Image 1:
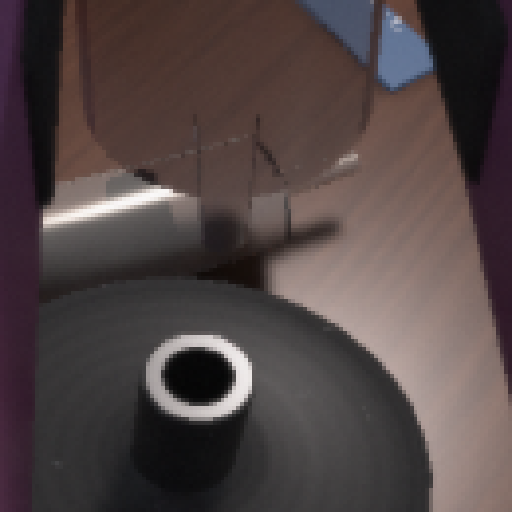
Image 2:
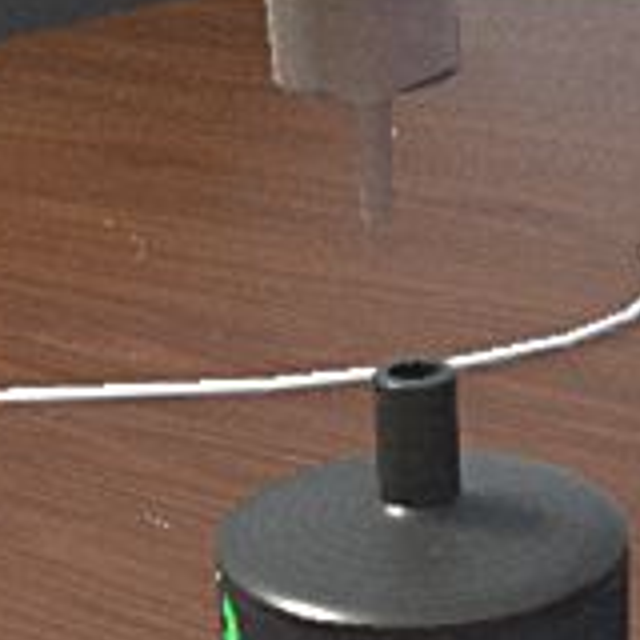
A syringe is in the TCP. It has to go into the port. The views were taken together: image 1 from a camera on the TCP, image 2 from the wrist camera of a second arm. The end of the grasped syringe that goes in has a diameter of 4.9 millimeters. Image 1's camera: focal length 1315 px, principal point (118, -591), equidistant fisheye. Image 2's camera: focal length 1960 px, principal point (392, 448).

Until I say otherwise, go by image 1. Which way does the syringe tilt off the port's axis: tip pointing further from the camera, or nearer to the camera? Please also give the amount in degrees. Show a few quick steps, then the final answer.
If it were straight, the syringe would be seen about 36° from end-on
It's seen about 37° from end-on
Its top leans 37 - 36 = 1° further from the camera, so its tip points nearer to the camera
Final answer: nearer, 1°

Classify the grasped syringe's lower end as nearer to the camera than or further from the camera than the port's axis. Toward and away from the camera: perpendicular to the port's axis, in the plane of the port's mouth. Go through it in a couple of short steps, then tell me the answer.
Image 1: tip at (224, 235), port at (199, 375)
Image 2: tip at (380, 220), port at (414, 370)
Let g be the gap along the axis, d the offset away from image 1's camera, and s the offset to the right in image 1
s ≈ -0.1 mm
In image 1 it looks 12.3 mm out along the axis: 0.5 g + 0.87 d = 12.3
In image 2 it looks 17.8 mm out along the axis: 0.94 g + 0.05 d + 0.34 s = 17.8
Solving: g = 18.8 mm, d = 3.3 mm
Final answer: further

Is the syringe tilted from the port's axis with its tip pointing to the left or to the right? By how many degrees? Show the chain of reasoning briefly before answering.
Tip at (224, 235)
20 mm back along its center line: (228, 74)
If it were straight, that would be at (251, 80)
The difference has a component of 24.2 px to the left
At about 13.79 px/mm, that's 24.2 / 13.79 = 1.8 mm
Its top leans asin(1.8 / 20) = 5° that way, so its tip points to the right
Final answer: right, 5°
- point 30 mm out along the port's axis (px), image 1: (235, 186)
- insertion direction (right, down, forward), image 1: [-0.05, 0.95, 0.31]
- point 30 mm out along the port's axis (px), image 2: (404, 126)
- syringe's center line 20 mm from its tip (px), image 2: (367, 54)
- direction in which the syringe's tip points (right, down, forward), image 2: [0.07, 0.89, 0.46]
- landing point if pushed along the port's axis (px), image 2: (387, 370)
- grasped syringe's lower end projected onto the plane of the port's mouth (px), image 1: (203, 347)

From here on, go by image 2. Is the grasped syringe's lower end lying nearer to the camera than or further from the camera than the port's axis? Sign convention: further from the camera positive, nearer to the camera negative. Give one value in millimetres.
0.4
